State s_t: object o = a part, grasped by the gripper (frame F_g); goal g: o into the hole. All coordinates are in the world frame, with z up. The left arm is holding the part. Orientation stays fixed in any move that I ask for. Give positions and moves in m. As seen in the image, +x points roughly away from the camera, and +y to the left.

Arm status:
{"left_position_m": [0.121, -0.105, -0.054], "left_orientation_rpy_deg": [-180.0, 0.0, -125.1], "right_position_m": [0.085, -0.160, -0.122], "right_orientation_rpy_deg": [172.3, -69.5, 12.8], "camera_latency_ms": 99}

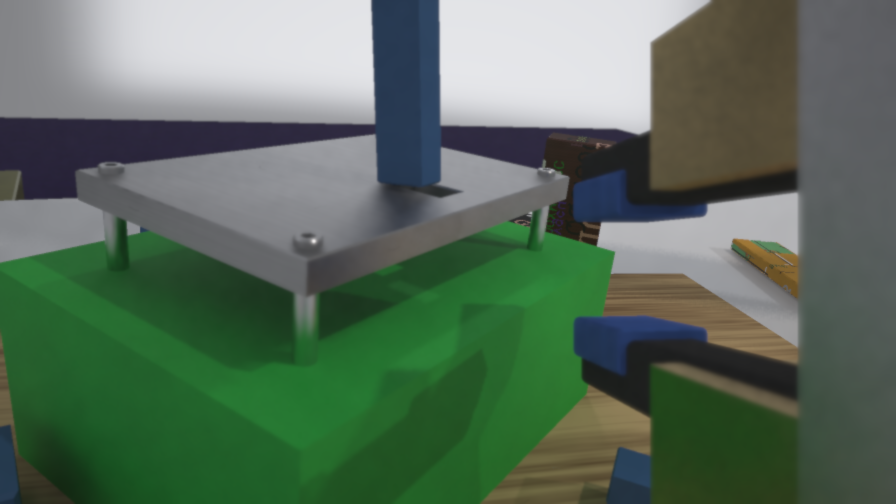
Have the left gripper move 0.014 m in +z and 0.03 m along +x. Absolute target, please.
[0.151, -0.105, -0.040]
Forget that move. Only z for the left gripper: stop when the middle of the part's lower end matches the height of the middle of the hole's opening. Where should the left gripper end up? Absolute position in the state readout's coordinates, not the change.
[0.121, -0.105, -0.055]
